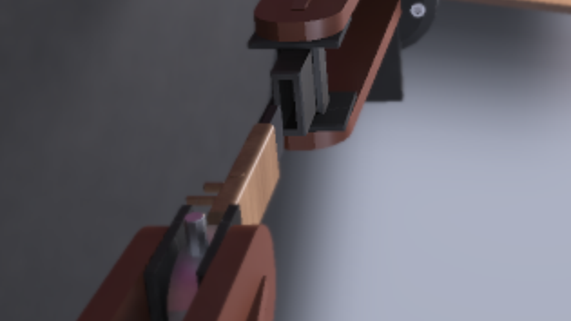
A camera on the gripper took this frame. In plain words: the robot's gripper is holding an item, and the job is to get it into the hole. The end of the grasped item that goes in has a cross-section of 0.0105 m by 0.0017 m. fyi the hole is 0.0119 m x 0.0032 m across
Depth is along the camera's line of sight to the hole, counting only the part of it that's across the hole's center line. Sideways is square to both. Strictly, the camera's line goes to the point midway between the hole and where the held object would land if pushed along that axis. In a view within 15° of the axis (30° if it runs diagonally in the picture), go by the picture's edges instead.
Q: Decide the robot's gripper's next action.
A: It's lined up and straight, so slide it straight in.

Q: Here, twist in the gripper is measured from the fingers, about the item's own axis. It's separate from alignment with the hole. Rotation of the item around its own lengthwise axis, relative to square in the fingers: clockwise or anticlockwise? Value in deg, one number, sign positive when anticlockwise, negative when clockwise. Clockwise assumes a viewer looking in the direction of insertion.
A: 0

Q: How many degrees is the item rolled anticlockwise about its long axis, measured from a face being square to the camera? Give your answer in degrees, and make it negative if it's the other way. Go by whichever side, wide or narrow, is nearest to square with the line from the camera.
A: 27

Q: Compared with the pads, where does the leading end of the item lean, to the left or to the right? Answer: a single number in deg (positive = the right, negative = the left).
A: 0

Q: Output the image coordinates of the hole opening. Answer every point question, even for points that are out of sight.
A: (288,104)

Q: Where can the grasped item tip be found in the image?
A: (278,124)

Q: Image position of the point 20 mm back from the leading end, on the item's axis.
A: (258,168)

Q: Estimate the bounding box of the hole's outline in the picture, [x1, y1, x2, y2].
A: [278, 79, 297, 129]

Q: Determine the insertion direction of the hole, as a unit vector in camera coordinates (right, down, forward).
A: [-0.02, -0.37, 0.93]

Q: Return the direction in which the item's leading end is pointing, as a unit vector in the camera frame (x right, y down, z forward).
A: [-0.02, -0.37, 0.93]

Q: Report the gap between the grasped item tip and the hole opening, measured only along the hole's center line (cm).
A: 1.04

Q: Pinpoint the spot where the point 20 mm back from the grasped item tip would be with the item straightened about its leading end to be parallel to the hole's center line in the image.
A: (258,168)
